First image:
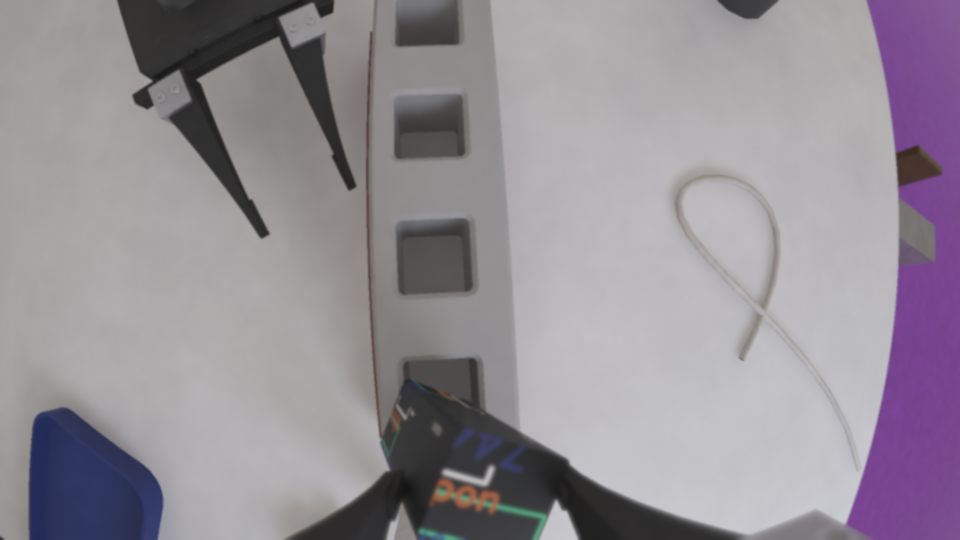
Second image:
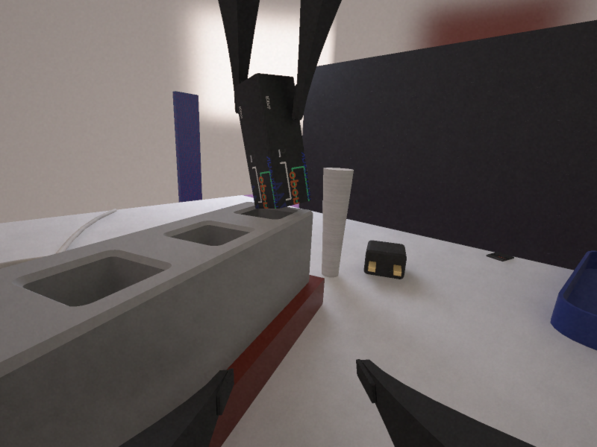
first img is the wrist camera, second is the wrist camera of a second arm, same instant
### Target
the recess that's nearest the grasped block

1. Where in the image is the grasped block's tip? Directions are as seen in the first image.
[426, 424]
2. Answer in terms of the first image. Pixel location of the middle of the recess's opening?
[442, 397]
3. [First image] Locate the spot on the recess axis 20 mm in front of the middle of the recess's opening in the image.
[443, 408]
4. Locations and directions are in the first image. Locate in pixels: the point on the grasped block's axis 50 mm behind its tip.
[462, 465]
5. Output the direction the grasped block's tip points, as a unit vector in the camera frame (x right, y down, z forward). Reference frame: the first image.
[-0.31, 0.10, 0.94]
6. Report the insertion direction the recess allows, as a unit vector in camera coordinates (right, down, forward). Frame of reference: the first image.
[-0.11, 0.08, 0.99]
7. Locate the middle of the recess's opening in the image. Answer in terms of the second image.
[266, 211]
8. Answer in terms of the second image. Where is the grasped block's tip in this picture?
[283, 204]
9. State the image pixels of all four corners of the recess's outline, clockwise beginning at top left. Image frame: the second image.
[235, 212], [259, 205], [296, 210], [276, 219]
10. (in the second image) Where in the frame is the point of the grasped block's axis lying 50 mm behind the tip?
[270, 127]
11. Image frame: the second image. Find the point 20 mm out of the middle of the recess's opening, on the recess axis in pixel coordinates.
[267, 180]
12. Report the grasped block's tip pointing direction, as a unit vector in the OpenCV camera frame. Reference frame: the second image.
[0.15, 0.97, 0.18]
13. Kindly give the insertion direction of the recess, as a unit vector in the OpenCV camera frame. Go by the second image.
[-0.05, 0.97, 0.26]
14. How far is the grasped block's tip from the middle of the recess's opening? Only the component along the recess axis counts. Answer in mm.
3.9 mm
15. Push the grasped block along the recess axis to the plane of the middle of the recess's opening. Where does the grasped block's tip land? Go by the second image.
[282, 210]
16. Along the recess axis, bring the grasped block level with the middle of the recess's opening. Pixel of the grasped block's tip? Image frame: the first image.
[426, 421]
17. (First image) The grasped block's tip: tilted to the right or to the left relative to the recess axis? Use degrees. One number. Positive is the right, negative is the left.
-12
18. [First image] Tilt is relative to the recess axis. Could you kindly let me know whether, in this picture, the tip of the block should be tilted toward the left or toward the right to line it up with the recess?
The tip should be tilted toward the right.
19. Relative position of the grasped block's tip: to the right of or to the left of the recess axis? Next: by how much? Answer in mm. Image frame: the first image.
Left, 6.2 mm
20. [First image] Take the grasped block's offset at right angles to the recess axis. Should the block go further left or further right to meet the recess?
right
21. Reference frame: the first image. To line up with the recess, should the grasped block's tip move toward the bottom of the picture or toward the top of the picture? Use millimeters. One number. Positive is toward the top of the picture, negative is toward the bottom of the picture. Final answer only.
9.8
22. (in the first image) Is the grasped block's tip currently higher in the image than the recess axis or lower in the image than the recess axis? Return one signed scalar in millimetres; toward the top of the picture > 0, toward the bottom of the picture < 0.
-9.8
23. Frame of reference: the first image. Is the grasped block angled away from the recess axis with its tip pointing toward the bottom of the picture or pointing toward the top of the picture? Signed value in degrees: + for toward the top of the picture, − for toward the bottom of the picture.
-1
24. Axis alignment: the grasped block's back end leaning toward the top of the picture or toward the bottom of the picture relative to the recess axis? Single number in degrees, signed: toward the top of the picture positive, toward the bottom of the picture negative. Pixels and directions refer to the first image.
1
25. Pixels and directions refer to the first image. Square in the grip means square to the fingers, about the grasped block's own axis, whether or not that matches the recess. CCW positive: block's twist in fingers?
-26°
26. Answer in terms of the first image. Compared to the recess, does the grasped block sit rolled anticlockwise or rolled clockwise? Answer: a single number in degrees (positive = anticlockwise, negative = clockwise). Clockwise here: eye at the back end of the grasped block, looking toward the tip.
-26
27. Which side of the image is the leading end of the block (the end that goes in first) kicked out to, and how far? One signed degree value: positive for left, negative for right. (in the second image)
-11°
